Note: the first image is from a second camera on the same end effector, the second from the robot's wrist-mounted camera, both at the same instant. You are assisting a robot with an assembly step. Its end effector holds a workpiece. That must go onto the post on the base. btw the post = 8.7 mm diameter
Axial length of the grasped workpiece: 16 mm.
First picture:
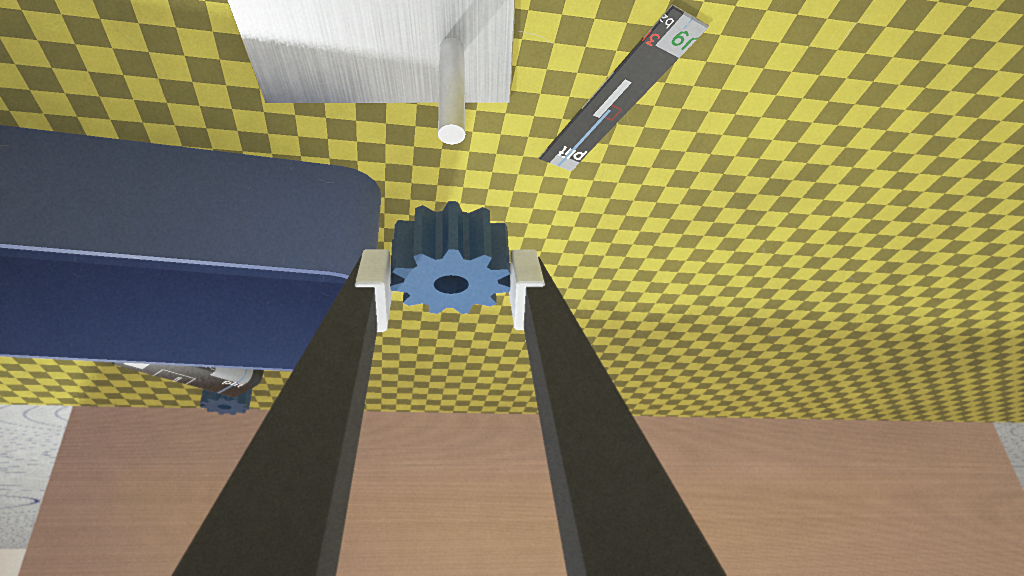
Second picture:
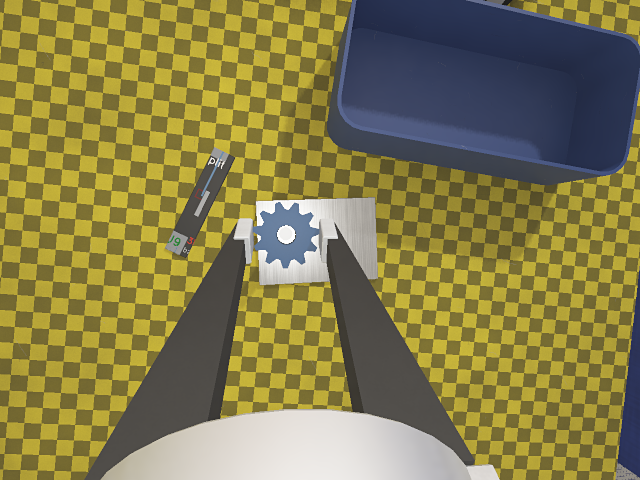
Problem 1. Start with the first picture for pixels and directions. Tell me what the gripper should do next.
It's lined up and straight, so push it straight on.
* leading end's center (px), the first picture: [451, 238]
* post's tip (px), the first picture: [451, 134]
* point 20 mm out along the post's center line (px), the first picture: [451, 182]
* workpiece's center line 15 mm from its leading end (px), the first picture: [451, 282]
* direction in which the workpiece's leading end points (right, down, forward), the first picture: [-0.05, -0.85, 0.52]
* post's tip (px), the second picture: [285, 233]
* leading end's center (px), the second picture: [286, 234]
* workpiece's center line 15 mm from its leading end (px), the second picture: [286, 235]
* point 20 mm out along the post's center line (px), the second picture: [285, 234]
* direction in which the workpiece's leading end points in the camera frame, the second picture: [-0.09, -0.03, 1.00]
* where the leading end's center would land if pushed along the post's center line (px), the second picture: [285, 233]
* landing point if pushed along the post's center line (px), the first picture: [451, 134]
